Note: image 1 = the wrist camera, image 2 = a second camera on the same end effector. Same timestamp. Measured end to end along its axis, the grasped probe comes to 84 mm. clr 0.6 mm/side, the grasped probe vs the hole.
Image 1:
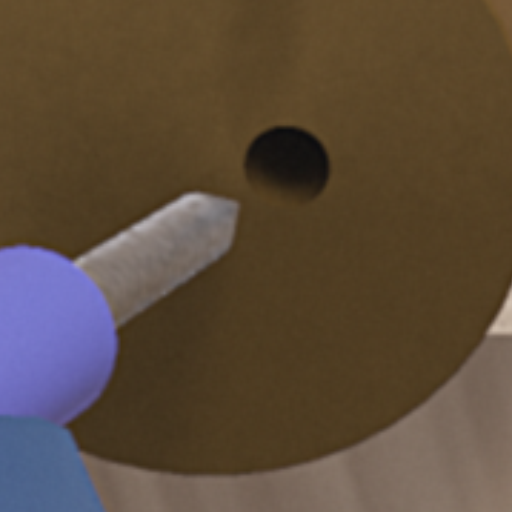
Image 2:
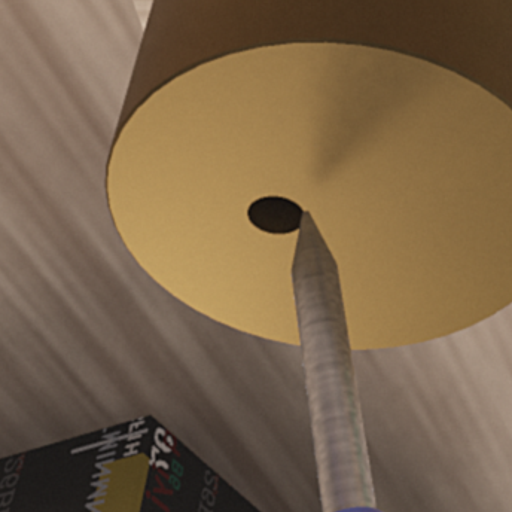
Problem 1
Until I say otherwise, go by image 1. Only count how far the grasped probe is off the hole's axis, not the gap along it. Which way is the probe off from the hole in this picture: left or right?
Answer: left
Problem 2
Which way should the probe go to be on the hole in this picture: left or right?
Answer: right
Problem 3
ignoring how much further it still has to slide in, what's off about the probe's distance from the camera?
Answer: it's too far
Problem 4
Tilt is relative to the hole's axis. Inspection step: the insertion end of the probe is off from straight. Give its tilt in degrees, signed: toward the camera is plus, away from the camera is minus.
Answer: -3°
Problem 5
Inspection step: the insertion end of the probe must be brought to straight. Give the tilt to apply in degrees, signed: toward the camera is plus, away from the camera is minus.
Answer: 3°
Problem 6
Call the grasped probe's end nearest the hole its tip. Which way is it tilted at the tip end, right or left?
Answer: right
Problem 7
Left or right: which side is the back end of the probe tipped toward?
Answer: Left
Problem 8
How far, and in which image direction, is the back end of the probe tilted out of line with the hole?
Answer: 13° to the left
